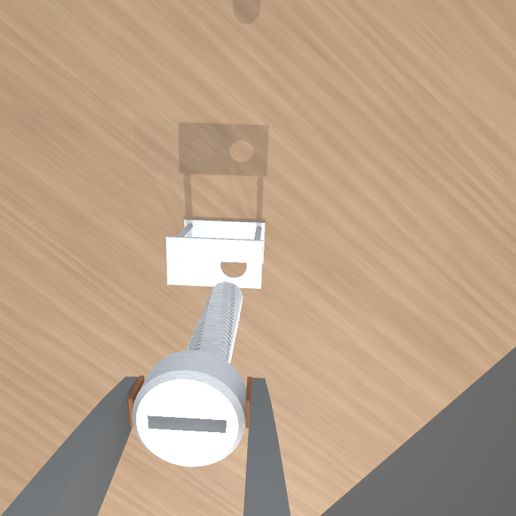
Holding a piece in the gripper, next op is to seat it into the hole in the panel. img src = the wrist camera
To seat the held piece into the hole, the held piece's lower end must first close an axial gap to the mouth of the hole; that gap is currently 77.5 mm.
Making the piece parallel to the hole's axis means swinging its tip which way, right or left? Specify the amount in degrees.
Left, 0.4°

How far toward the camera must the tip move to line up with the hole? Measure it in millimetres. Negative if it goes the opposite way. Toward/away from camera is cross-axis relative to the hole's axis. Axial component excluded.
-5.3

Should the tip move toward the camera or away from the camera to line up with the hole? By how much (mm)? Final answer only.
Away, 5.3 mm
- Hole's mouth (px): [233, 265]
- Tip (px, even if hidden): [226, 296]
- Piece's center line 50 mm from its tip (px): [214, 335]
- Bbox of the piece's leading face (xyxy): [212, 282, 241, 310]
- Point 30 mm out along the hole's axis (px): [229, 277]
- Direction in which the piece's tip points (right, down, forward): [0.04, -0.28, 0.96]
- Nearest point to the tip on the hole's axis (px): [221, 303]
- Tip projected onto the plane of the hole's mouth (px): [237, 259]
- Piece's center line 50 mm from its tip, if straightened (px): [215, 335]
